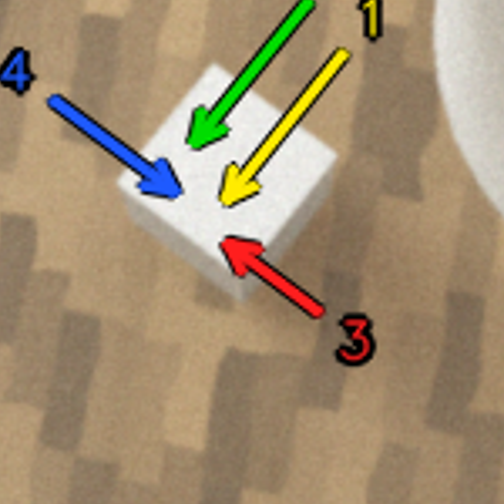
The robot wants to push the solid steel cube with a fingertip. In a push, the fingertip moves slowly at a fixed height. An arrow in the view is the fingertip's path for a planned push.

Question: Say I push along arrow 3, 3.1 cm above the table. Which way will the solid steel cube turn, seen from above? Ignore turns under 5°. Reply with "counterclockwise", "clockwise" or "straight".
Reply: clockwise
